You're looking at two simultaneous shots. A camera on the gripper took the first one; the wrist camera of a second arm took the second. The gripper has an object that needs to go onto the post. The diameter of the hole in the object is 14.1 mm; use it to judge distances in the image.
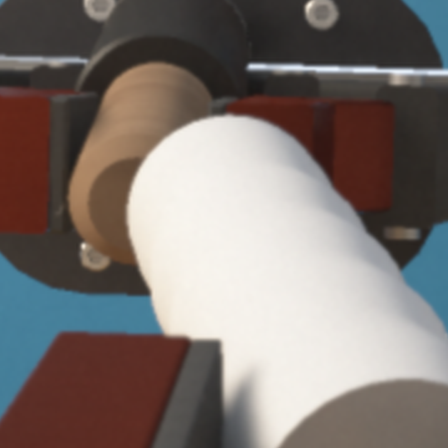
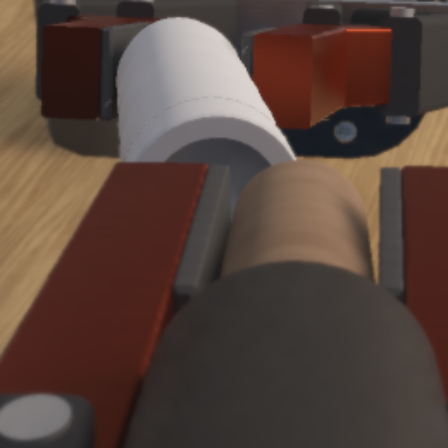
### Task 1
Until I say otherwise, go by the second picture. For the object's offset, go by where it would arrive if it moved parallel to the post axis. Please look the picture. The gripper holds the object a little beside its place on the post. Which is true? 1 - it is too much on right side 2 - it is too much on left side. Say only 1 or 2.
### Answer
2
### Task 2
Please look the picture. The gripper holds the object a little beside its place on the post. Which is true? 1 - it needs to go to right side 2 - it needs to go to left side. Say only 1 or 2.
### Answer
1
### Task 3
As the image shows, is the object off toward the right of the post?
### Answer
No
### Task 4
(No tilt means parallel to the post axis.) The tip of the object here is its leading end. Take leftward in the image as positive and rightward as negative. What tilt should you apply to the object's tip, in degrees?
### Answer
9°
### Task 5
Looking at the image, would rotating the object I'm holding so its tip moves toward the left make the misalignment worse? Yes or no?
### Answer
No
